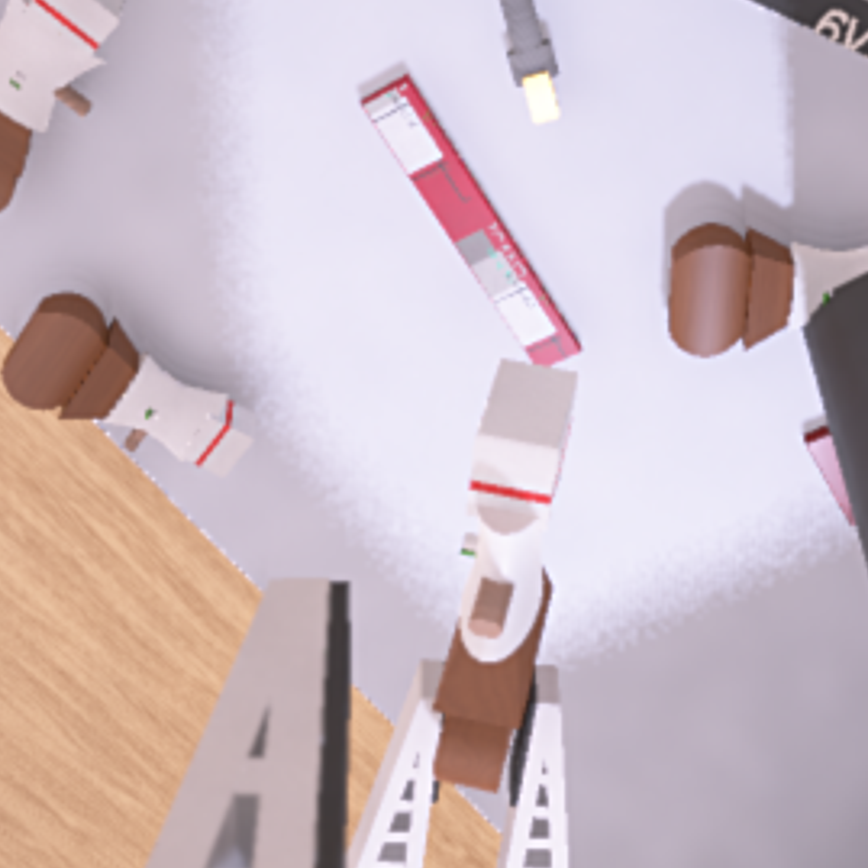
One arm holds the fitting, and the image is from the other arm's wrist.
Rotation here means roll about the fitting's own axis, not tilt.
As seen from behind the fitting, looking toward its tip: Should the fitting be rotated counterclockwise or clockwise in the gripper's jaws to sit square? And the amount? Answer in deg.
13° clockwise
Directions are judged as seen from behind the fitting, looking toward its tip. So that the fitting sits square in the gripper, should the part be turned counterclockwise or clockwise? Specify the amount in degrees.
13° clockwise
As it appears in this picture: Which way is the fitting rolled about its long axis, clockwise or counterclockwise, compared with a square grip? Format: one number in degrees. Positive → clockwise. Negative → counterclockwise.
+13
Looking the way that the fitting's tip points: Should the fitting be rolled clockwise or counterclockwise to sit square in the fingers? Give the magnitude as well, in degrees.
13° clockwise
